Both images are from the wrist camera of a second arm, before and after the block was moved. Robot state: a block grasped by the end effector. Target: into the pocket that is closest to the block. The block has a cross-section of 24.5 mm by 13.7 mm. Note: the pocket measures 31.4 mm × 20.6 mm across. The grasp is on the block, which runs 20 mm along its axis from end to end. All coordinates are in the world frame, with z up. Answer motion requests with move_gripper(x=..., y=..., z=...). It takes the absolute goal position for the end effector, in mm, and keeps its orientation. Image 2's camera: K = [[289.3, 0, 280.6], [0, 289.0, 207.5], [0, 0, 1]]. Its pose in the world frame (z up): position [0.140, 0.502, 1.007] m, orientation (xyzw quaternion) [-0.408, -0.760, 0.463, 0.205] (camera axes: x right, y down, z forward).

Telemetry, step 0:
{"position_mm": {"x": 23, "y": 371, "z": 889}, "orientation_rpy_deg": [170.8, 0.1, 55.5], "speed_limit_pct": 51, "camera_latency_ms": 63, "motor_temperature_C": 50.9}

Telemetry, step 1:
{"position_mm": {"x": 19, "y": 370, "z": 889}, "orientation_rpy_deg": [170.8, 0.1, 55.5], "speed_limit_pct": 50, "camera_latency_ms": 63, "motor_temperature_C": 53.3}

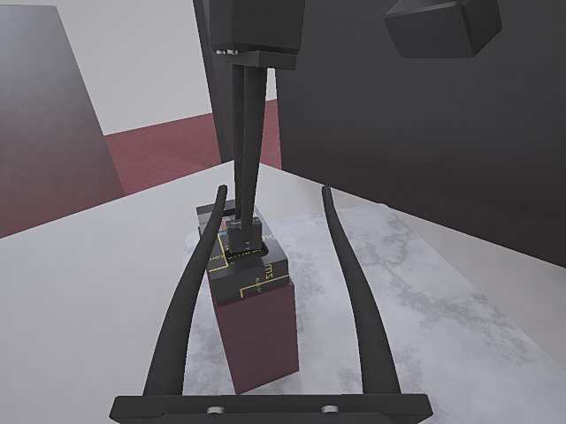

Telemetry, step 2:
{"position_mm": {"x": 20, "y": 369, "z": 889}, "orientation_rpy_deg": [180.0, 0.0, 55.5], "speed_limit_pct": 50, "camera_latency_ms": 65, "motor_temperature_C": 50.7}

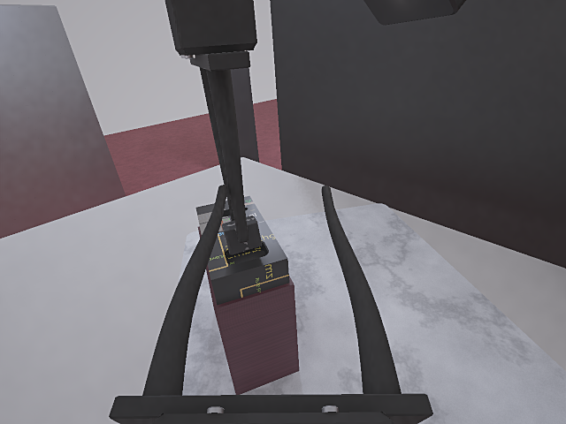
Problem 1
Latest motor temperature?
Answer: 50.7 C
